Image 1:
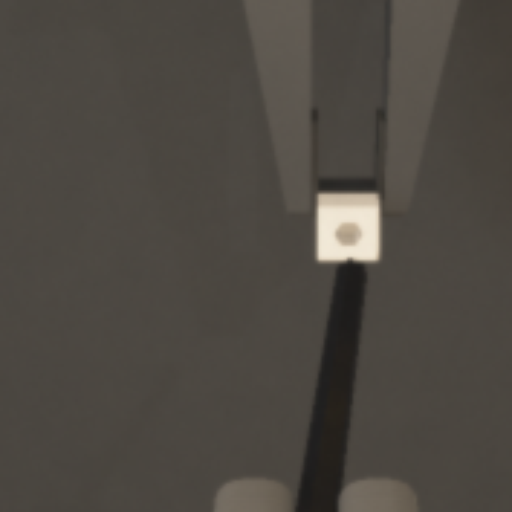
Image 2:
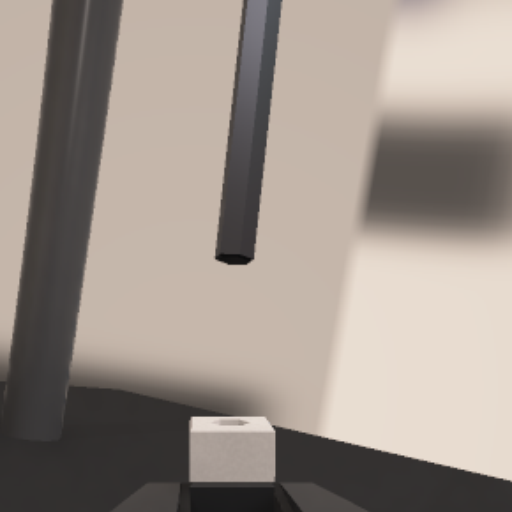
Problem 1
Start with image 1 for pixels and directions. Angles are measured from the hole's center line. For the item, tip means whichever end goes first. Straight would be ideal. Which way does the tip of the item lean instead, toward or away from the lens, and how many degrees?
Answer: Toward the lens, 7°

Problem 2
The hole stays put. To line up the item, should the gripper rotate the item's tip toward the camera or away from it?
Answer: Rotate the tip 7° away from the camera.

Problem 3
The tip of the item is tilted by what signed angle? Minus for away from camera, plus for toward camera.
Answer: +7°

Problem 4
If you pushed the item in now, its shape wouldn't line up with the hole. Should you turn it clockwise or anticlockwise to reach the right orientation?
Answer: Turn it anticlockwise.

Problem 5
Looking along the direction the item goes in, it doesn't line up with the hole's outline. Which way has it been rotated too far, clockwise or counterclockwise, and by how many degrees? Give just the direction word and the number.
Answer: clockwise 18

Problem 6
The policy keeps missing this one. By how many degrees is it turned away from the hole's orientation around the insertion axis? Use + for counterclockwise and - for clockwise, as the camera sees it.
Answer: -18°

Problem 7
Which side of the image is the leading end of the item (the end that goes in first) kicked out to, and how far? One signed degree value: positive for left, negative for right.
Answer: -7°

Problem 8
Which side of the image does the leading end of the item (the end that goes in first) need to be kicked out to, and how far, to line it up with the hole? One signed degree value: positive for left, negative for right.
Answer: 7°

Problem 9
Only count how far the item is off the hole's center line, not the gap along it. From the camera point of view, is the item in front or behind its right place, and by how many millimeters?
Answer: In front, 4.2 mm

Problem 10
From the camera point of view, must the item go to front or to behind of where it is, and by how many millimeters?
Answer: To behind, 4.2 mm
